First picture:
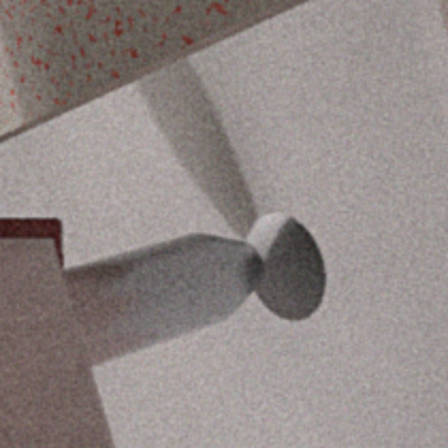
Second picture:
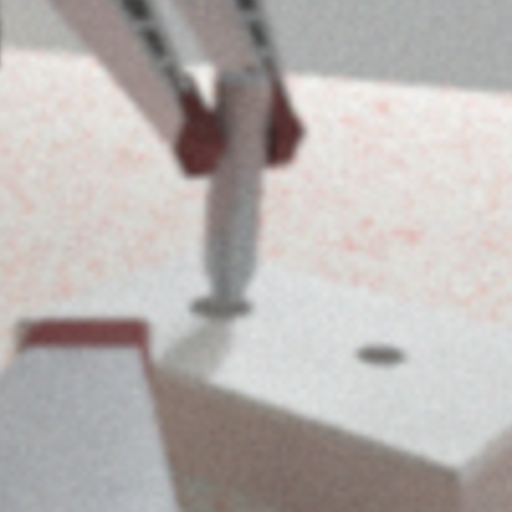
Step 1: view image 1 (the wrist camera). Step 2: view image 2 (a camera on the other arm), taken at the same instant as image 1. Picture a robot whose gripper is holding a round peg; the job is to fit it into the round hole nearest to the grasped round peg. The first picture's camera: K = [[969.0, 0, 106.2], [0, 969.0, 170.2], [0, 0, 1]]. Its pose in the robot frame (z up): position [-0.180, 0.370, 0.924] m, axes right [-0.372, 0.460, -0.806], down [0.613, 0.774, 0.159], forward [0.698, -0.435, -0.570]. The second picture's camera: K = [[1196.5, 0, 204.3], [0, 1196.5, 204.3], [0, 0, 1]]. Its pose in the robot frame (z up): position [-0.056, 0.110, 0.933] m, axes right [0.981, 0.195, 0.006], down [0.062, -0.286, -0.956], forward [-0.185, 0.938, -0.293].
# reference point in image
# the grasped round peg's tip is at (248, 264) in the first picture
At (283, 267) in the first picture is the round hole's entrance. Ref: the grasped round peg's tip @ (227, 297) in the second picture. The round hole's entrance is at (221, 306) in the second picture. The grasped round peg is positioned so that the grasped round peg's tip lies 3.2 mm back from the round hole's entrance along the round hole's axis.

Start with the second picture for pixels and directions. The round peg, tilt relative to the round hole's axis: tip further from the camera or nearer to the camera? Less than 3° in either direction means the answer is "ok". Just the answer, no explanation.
ok

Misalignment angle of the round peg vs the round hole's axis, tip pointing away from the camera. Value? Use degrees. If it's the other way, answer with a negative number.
1

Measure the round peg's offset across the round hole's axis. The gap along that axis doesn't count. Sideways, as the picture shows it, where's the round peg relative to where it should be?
Too far right

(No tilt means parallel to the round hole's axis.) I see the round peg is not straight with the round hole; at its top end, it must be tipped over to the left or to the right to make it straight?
It must be tipped to the left.

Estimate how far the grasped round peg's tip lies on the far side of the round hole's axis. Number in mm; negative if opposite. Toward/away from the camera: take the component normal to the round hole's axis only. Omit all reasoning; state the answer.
-2.6

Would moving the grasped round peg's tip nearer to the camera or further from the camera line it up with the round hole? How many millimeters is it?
further, 2.6 mm
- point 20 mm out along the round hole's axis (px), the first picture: (158, 305)
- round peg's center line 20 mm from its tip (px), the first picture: (116, 306)
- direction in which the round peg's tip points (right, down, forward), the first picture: [0.83, -0.18, 0.53]
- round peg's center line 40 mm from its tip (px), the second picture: (240, 106)
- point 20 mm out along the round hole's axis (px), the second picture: (222, 214)
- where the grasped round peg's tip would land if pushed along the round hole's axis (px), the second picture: (227, 311)
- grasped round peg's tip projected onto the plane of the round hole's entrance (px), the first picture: (266, 259)

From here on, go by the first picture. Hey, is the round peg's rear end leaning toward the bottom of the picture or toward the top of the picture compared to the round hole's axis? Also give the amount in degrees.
down, 1°

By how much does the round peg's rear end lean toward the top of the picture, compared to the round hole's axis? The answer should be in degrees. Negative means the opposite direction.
-1

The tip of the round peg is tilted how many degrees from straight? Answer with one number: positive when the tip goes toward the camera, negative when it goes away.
+3°
